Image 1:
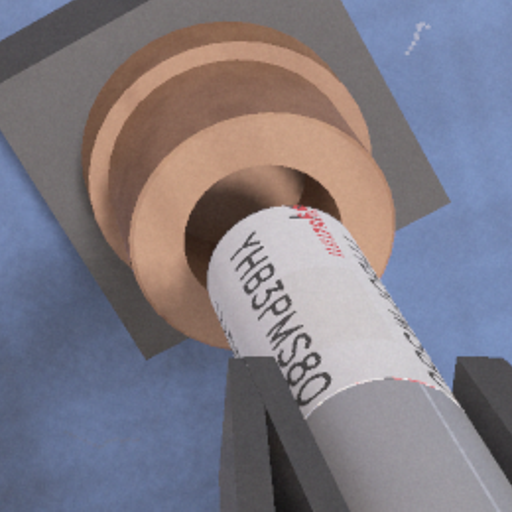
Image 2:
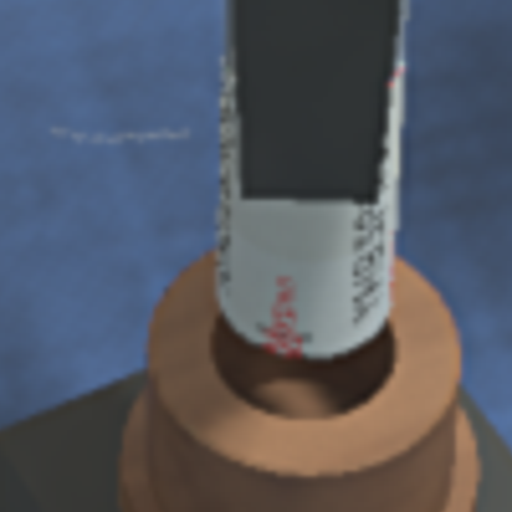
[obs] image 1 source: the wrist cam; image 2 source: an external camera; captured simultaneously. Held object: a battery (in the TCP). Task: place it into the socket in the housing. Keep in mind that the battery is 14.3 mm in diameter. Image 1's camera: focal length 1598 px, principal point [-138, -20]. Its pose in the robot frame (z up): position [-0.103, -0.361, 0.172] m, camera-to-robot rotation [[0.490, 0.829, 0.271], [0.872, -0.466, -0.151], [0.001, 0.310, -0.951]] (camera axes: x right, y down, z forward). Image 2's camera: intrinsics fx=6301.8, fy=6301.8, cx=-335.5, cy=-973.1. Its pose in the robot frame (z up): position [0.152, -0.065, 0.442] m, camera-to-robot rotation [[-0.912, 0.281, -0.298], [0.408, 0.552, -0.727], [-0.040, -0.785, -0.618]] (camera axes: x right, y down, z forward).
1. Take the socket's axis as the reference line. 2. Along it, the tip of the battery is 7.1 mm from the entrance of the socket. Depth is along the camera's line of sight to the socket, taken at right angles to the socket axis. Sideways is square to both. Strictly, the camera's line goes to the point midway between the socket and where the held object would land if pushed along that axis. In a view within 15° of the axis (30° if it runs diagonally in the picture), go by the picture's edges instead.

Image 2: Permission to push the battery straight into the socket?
Yes. It's lined up and straight, so guide it straight in.
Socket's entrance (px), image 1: [263, 237]
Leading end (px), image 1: [283, 273]
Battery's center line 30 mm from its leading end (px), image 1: [384, 466]
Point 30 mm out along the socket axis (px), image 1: [353, 412]
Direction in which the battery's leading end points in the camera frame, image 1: [0.00, -0.31, 0.95]
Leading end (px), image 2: [304, 291]
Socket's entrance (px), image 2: [303, 347]
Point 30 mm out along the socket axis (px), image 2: [312, 100]
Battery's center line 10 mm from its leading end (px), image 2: [307, 210]
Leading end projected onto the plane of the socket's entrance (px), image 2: [302, 348]
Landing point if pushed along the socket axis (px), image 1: [264, 237]
